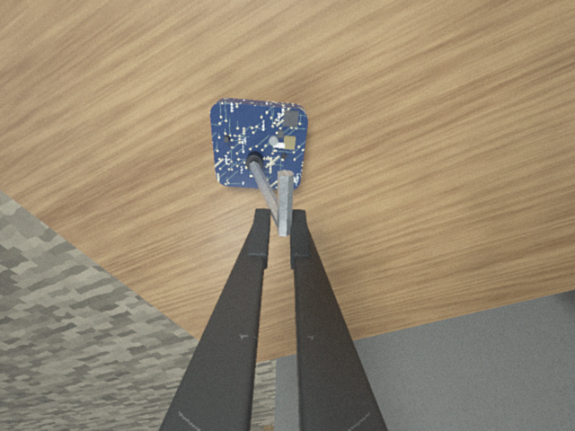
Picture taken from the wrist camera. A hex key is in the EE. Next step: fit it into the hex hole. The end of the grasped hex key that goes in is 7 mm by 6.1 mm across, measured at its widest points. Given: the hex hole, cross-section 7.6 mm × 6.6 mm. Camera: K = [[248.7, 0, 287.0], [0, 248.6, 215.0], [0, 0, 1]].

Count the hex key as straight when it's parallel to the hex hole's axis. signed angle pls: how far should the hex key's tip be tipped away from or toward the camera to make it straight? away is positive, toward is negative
-7°
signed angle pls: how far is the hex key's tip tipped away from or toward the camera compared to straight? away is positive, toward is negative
+7°
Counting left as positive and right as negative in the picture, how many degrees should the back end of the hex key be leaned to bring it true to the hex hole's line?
15°
